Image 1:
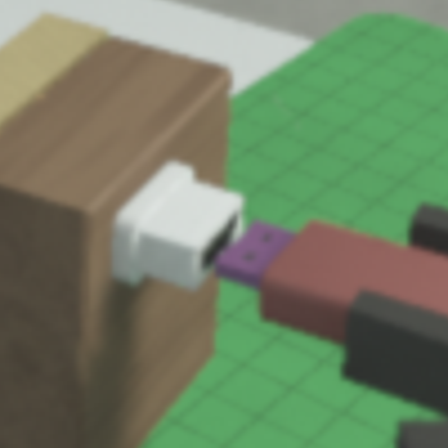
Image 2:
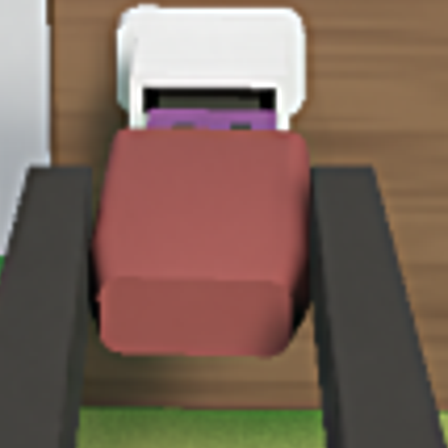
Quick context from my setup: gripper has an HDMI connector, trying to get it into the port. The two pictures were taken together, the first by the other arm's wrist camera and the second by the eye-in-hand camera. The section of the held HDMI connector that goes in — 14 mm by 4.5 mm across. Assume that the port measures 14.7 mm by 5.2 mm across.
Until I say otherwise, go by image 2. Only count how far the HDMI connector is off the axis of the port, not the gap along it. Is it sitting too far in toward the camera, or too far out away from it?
Too far out away from it
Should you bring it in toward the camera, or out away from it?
In toward the camera
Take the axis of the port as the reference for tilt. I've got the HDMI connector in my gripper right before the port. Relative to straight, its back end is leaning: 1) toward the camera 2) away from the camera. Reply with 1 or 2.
1
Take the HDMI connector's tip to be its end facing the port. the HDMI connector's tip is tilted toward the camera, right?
no
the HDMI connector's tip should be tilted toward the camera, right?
yes
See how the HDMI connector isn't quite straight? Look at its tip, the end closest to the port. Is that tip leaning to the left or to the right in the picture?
Right
